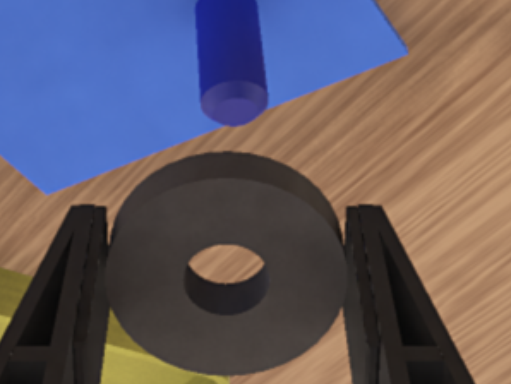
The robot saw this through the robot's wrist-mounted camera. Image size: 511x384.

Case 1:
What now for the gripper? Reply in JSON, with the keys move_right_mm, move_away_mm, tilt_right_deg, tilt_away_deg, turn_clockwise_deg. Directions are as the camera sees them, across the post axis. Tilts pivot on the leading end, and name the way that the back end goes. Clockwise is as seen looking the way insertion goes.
{"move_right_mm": 3.1, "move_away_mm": 6.7, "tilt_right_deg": 3, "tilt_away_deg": 19, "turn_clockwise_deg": 0}

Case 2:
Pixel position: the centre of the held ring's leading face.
x=226, y=249

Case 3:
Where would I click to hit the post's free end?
x=235, y=112

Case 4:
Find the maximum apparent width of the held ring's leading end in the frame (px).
233 px

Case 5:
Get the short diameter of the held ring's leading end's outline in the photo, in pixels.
191 px

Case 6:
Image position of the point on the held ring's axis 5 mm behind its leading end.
x=226, y=274

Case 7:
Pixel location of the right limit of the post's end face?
x=258, y=110

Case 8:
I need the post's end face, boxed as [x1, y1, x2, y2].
[213, 98, 257, 126]

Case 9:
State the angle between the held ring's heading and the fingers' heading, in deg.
0.0°

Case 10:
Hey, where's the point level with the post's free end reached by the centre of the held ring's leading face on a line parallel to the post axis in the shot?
x=214, y=88

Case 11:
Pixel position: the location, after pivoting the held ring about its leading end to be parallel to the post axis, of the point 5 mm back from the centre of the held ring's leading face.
x=228, y=282

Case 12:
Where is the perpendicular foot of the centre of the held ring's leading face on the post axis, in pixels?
x=249, y=272

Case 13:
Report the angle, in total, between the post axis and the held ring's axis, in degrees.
19.4°
